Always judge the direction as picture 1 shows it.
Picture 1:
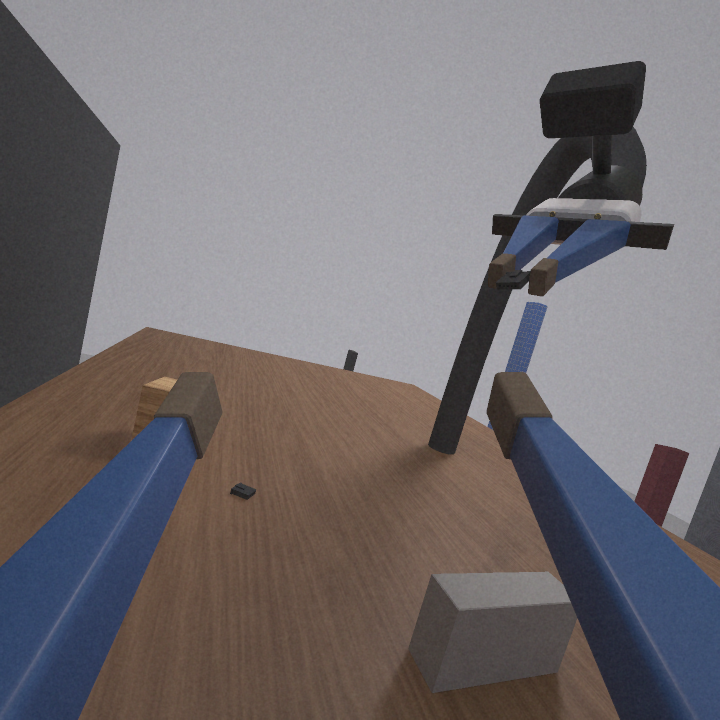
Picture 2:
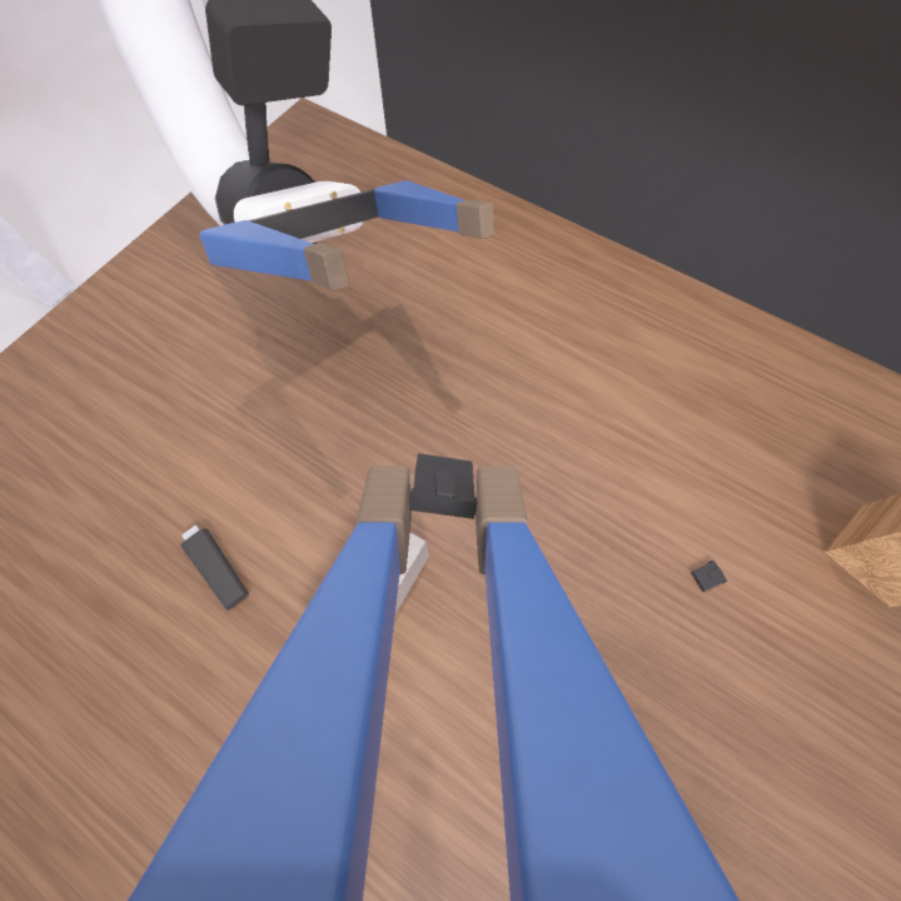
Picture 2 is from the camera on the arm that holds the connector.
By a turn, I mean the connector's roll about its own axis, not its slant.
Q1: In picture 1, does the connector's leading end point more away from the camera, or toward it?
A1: toward
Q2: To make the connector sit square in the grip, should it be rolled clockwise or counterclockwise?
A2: clockwise
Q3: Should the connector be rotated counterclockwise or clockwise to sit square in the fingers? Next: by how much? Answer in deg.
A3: 10 degrees clockwise
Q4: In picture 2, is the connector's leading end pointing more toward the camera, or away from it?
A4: away
